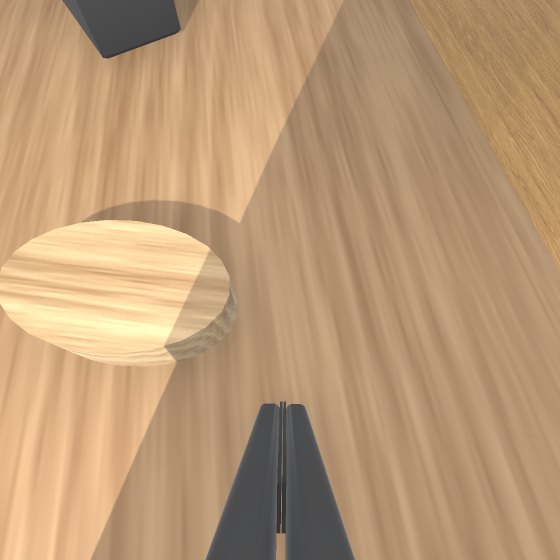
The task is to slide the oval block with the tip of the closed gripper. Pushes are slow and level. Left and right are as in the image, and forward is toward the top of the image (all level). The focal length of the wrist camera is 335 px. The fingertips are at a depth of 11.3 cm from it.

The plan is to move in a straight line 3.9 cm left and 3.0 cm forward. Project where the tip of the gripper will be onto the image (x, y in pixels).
[178, 334]

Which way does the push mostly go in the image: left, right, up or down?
left

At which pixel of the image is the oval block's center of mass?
[126, 292]

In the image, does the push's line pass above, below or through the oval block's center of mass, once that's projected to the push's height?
Through it

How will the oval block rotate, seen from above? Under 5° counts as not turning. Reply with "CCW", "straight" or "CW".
straight
